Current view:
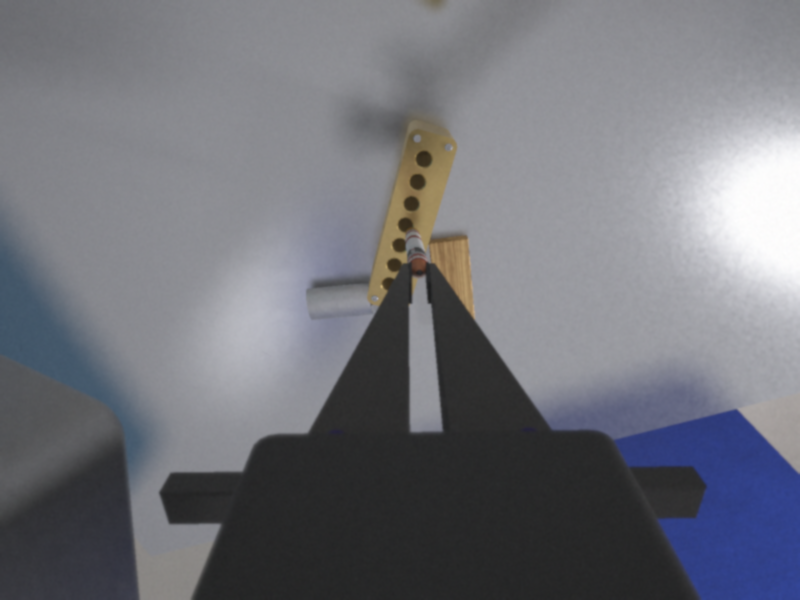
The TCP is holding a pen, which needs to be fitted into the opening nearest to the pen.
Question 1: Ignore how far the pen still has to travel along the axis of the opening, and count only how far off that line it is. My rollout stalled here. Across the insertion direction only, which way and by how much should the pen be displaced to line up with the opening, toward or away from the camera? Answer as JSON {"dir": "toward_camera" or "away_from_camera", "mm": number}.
{"dir": "toward_camera", "mm": 2}

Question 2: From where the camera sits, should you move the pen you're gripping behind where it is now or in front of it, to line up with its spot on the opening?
In front

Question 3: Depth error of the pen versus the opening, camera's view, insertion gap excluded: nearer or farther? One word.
farther

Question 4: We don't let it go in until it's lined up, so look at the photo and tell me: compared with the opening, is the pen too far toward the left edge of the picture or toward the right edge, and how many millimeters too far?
Toward the right edge, 4 mm

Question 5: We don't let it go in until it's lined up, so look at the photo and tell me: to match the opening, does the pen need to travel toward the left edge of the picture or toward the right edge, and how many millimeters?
Toward the left edge, 4 mm

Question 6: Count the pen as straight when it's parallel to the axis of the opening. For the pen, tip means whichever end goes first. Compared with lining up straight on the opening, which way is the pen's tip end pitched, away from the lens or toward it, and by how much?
Away from the lens, 11°
